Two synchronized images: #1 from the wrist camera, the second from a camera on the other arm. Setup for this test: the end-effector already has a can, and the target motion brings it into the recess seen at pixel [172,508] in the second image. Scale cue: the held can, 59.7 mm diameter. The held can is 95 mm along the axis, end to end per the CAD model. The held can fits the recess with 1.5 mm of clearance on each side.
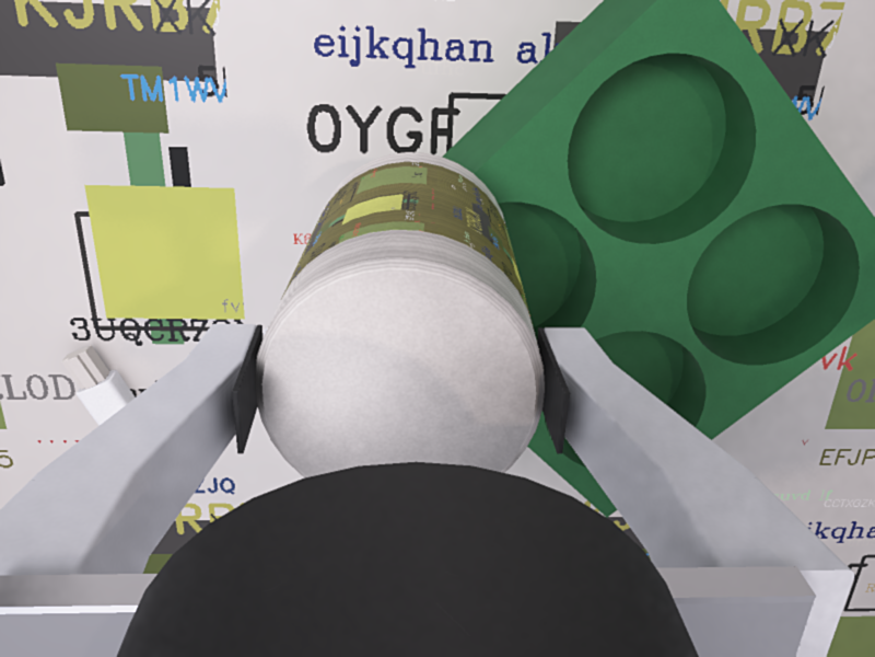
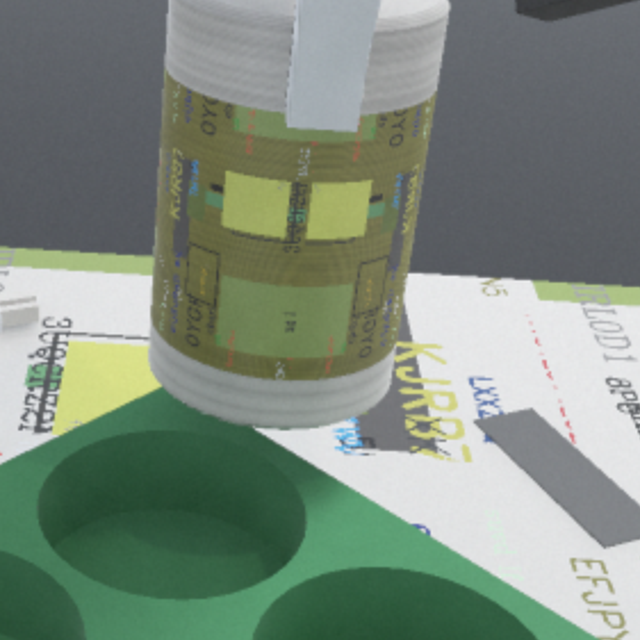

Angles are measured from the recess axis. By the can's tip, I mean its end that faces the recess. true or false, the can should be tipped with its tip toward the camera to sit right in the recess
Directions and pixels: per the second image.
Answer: false
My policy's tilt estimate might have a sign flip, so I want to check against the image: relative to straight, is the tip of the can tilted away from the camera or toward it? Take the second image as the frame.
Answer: The tip is tilted toward the camera.
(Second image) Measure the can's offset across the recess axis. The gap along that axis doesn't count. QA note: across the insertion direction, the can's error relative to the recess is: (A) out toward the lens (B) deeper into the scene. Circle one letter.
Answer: B
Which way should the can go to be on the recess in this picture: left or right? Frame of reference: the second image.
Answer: left
